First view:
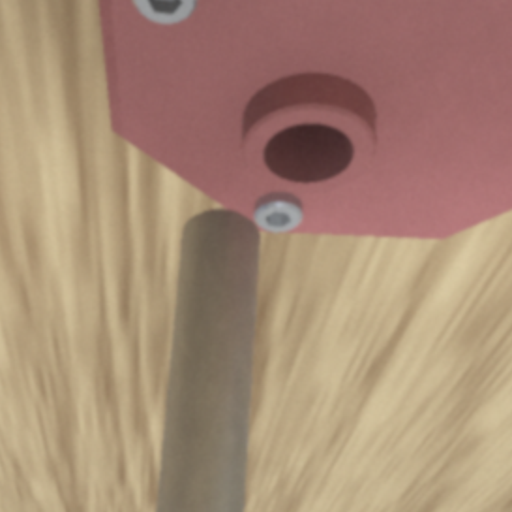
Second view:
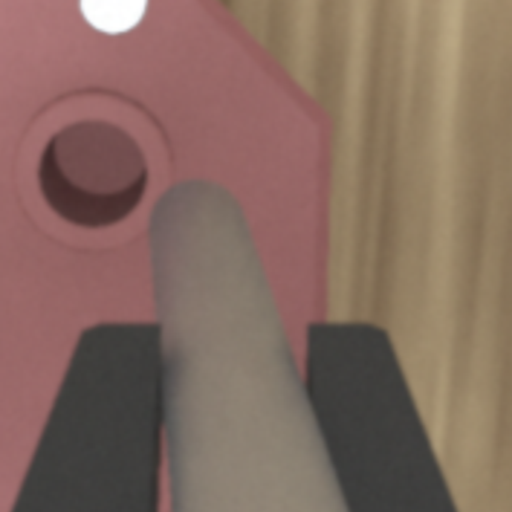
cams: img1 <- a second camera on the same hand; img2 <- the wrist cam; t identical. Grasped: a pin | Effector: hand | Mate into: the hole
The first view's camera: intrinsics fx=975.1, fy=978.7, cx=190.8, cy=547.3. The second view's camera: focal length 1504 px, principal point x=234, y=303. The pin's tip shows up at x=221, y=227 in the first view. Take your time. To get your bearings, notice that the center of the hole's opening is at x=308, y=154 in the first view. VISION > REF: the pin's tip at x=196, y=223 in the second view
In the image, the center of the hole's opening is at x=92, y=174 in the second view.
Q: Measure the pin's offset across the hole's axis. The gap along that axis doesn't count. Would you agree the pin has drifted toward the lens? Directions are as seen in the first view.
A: Yes
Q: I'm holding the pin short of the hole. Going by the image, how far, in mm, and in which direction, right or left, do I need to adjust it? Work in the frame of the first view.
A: 9.4 mm, right
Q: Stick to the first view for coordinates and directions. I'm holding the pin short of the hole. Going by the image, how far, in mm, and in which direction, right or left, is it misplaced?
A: 9.4 mm, left
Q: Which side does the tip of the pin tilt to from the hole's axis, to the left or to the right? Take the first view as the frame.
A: Right
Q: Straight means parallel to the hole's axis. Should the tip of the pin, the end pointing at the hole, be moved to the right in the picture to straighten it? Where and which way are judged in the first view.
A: No
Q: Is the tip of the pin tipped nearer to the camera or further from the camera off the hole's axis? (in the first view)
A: Further
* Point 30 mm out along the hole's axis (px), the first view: x=305, y=395
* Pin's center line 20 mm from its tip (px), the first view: x=209, y=390
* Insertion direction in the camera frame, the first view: [0.04, -0.96, 0.27]
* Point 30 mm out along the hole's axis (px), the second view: x=73, y=229
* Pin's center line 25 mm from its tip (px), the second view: x=213, y=306
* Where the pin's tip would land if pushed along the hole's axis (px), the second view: x=194, y=202
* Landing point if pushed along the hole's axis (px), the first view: x=225, y=134
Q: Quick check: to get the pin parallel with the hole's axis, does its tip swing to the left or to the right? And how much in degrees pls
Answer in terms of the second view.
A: 2° right
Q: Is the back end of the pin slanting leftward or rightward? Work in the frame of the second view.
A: It slants rightward.
